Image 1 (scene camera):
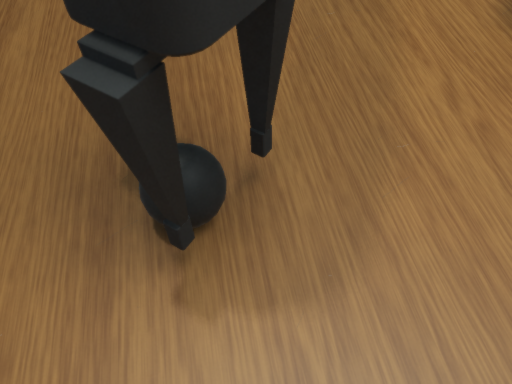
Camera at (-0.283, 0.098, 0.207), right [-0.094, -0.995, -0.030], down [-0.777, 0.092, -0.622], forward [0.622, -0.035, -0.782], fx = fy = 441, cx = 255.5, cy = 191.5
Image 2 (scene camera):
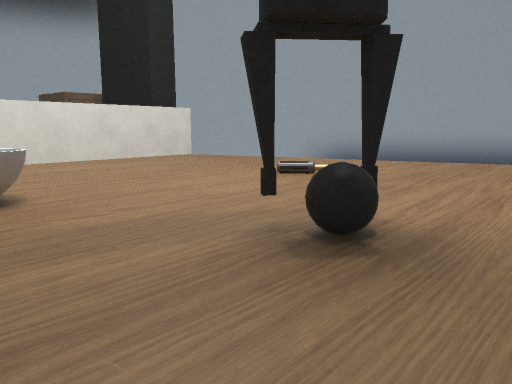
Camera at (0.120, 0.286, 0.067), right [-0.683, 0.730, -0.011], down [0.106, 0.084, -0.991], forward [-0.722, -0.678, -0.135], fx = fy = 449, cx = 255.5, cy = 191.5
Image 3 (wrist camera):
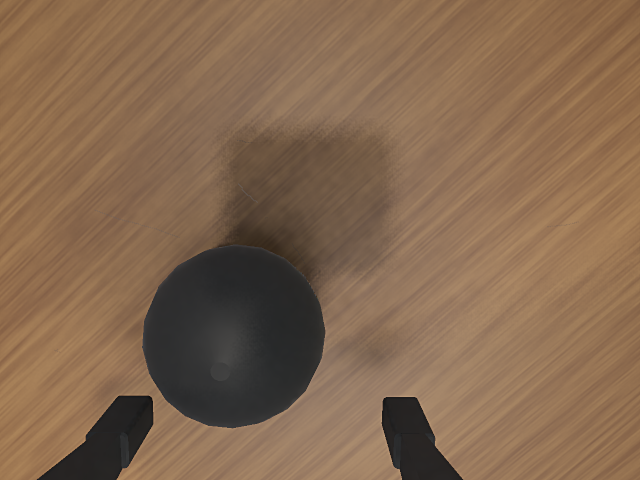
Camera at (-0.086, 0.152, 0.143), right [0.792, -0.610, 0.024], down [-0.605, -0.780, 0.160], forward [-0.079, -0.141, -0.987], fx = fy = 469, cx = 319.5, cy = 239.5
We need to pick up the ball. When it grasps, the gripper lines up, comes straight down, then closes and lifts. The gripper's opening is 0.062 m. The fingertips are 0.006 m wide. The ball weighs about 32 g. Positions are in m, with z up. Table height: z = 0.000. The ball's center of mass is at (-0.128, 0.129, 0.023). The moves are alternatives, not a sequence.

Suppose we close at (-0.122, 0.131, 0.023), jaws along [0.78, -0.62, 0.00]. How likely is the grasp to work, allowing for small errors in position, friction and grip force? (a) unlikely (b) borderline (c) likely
c

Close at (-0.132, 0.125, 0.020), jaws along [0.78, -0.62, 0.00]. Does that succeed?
Yes
